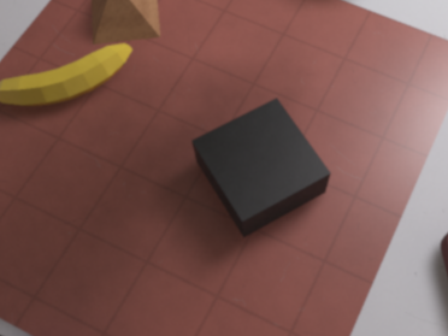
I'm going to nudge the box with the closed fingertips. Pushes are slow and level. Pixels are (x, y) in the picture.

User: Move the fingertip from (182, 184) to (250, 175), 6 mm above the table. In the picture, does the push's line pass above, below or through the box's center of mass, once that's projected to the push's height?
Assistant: Through it

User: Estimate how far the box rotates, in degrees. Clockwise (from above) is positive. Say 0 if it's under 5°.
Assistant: 0
